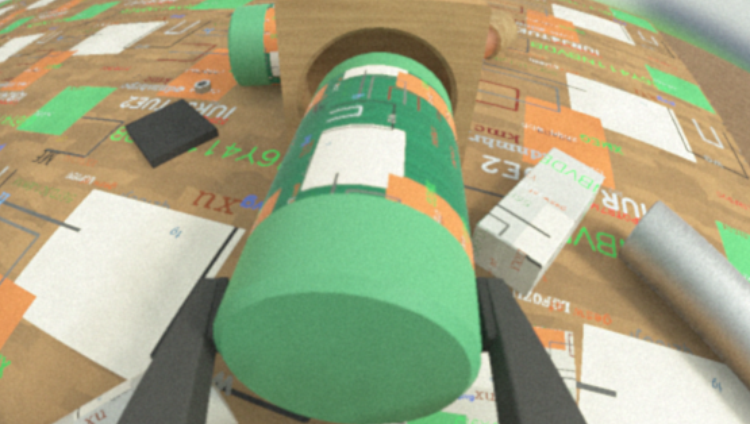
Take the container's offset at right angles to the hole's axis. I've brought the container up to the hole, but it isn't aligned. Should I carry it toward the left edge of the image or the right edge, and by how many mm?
The left edge, 1.1 mm
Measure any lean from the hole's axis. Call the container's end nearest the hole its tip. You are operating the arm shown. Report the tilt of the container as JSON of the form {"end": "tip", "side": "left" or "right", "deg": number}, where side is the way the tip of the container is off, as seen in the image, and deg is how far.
{"end": "tip", "side": "right", "deg": 6}
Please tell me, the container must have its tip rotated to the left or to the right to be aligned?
To the left.
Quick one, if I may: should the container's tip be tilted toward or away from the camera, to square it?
Toward
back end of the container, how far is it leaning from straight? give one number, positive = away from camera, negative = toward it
-6°
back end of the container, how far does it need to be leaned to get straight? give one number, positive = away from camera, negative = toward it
+6°
